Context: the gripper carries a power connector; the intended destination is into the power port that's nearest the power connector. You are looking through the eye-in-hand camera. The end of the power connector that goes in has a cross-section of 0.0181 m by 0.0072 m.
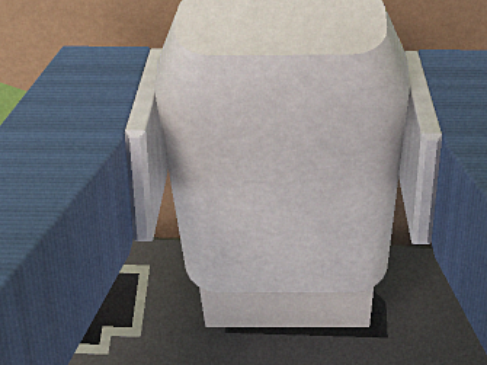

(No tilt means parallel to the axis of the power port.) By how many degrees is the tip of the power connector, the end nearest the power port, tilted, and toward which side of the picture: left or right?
3° to the right
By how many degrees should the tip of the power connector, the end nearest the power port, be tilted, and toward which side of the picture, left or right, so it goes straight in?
3° to the left
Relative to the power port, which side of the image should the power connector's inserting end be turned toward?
Left
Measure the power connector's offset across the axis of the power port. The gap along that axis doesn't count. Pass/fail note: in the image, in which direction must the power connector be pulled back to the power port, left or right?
Right
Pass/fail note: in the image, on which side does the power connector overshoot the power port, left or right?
Left
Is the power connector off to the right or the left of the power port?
It's off to the left.
